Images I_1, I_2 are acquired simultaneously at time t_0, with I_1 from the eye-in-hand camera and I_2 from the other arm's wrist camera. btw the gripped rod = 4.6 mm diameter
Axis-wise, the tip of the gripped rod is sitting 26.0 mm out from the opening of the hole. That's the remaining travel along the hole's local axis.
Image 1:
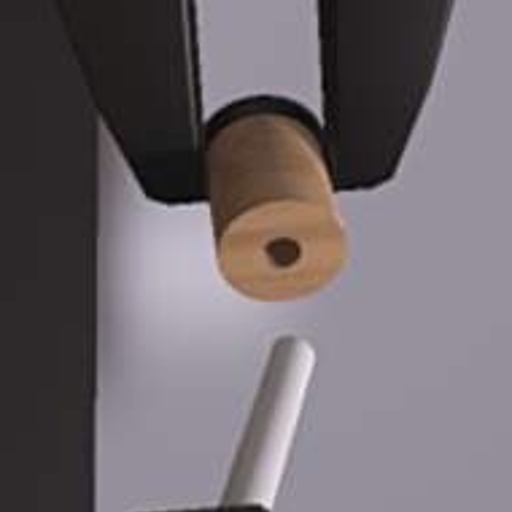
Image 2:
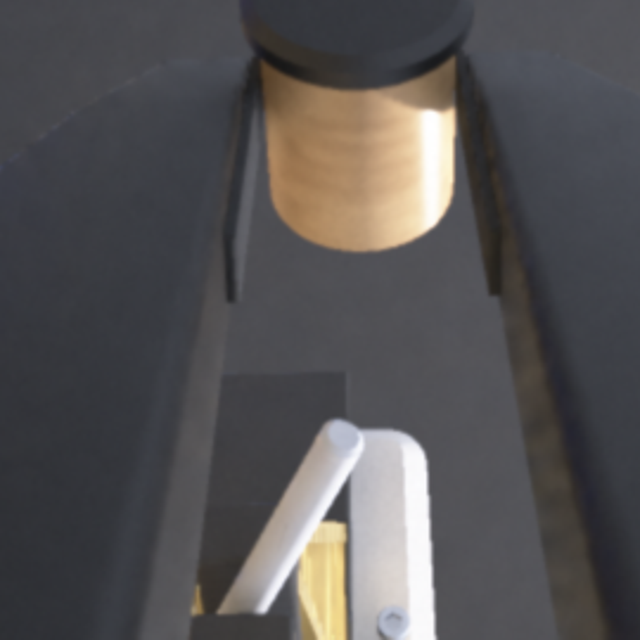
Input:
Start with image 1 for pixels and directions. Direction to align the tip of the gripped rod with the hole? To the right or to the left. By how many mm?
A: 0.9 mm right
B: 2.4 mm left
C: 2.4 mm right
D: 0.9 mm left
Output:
A
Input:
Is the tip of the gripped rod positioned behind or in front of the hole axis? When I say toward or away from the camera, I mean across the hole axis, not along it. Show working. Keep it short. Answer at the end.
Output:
Image 1: leading end at (294, 348), hole at (282, 253)
Image 2: leading end at (344, 435), hole at (361, 183)
Let g be the gap along the axis, d the offset away from image 1's camera, and s the offset to the right in image 1
s ≈ -0.9 mm
In image 1 it looks 10.0 mm out along the axis: 0.67 g + 0.74 d = 10.0
In image 2 it looks 25.4 mm out along the axis: 0.71 g - 0.7 d + 0.11 s = 25.4
Solving: g = 26.0 mm, d = -10.0 mm
Final answer: in front
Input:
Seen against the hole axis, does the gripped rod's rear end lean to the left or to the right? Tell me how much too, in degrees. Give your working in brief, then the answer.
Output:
Leading end at (294, 348)
10 mm back along its center line: (271, 421)
If it were straight, that would be at (310, 425)
The difference has a component of 36.8 px to the left
At about 10.09 px/mm, that's 36.8 / 10.09 = 3.6 mm
Its rear end leans asin(3.6 / 10) = 21° that way, so its leading end points to the right
Final answer: left, 21°
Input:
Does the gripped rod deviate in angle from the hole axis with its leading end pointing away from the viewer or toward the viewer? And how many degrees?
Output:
away, 5°
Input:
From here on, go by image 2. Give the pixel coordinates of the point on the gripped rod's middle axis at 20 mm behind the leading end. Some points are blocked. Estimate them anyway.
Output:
(280, 545)
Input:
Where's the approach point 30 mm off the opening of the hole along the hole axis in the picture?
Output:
(366, 380)
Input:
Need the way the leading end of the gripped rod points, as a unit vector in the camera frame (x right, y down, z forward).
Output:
[0.36, -0.76, -0.54]
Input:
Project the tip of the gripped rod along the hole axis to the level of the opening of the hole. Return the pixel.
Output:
(337, 260)
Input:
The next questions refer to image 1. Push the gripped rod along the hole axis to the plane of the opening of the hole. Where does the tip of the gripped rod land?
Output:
(263, 195)
